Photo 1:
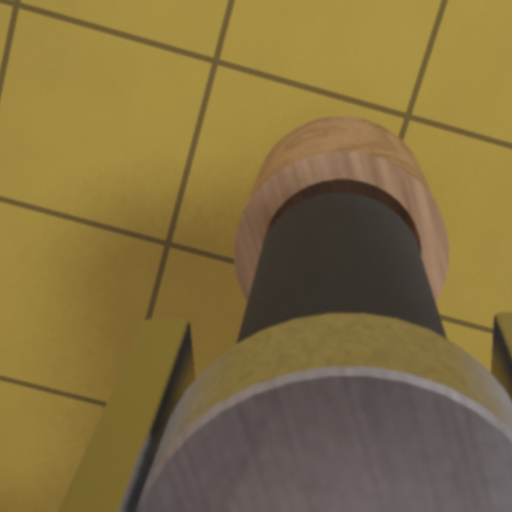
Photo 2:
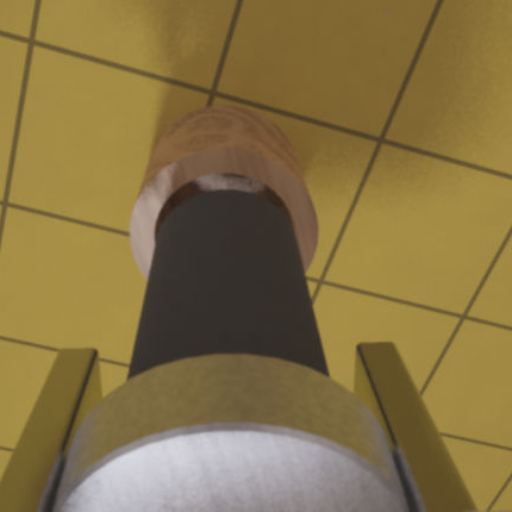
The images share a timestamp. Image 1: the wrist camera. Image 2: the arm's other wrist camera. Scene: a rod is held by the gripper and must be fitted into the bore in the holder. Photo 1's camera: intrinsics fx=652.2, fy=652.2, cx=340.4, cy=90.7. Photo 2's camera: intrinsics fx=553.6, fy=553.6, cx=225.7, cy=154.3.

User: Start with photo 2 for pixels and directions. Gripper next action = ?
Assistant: It's lined up and straight, so slide it straight in.
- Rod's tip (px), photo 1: (340, 270)
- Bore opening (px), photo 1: (341, 255)
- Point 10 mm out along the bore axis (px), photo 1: (342, 280)
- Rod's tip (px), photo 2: (226, 253)
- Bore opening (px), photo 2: (224, 237)
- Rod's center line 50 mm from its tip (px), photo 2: (229, 484)
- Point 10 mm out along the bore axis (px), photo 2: (224, 263)
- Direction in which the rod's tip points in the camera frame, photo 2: [-0.01, -0.38, 0.93]
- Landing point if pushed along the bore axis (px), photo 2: (226, 237)
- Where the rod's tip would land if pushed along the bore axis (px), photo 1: (339, 255)
